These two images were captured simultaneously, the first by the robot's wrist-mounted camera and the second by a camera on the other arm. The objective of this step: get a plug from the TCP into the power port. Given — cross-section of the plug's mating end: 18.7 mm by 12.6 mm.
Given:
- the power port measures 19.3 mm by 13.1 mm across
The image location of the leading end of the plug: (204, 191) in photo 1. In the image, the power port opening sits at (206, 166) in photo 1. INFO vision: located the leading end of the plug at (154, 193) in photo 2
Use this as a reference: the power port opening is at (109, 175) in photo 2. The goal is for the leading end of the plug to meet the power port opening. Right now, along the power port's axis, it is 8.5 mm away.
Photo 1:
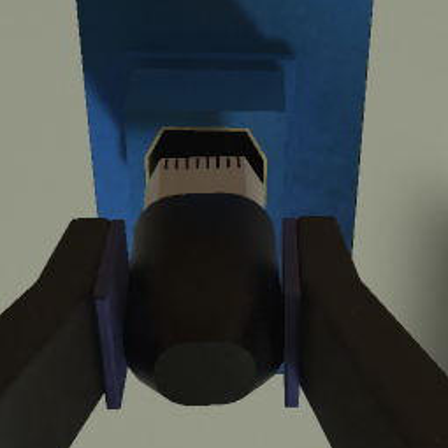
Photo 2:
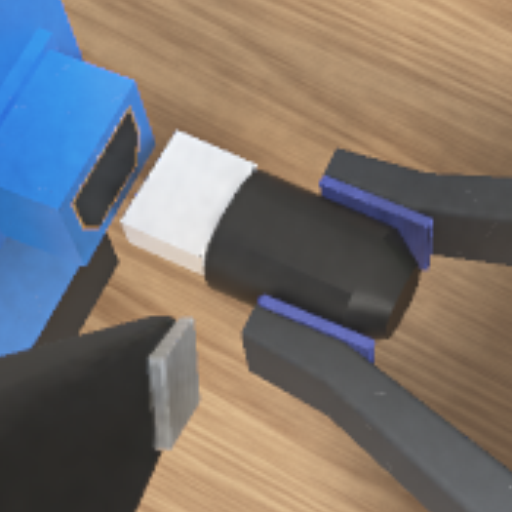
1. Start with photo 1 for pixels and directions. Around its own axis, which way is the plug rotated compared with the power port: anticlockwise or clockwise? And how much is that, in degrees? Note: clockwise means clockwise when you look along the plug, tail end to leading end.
Anticlockwise, 2°
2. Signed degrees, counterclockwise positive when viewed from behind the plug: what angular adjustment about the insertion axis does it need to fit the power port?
-2
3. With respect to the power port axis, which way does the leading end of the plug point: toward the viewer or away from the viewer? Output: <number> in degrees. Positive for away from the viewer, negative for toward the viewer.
1
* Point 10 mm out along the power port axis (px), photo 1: (203, 196)
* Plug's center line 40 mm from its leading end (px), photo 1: (205, 343)
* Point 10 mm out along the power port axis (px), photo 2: (162, 195)
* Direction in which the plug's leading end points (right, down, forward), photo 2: [-0.90, -0.40, 0.16]
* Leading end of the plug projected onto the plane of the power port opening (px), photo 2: (109, 175)
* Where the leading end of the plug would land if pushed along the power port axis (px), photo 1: (206, 165)
